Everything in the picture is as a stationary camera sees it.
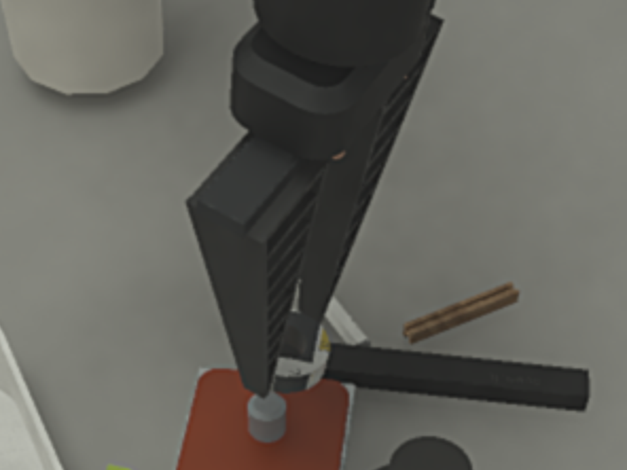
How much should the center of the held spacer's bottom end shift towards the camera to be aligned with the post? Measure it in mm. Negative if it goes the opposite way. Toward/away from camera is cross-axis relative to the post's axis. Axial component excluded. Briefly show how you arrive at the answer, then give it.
Leading end at [280, 358], post at [266, 402]
Gap along the axis ≈ 26.6 mm
Pushed straight on, it lands at [280, 405]
Its miss has a component of 2.4 px nearer to the camera
Scale that way ≈ 2.04 px/mm
Offset = 2.4 / 2.04 = 1.2 mm
=> -1.2
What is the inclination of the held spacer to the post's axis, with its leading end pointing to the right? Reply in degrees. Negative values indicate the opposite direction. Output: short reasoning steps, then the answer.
Leading end at [280, 358]
10 mm back along its center line: [284, 340]
If it were straight, that would be at [280, 340]
The difference has a component of 4.1 px to the right
At about 2.81 px/mm, that's 4.1 / 2.81 = 1.5 mm
Its upper end leans asin(1.5 / 10) = 9° that way, so its leading end points to the left
=> -9
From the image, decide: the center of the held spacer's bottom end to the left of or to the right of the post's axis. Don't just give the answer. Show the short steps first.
Leading end at [280, 358], post at [266, 402]
Gap along the axis ≈ 26.6 mm
Pushed straight on, it lands at [280, 405]
Its miss has a component of 13.9 px to the right
Scale that way ≈ 2.63 px/mm
Offset = 13.9 / 2.63 = 5.3 mm
=> Right
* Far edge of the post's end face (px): [266, 392]
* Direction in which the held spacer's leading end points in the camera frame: [-0.16, 0.58, 0.80]
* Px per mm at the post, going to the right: 2.6
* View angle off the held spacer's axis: 41°
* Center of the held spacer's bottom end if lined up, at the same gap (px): [266, 356]
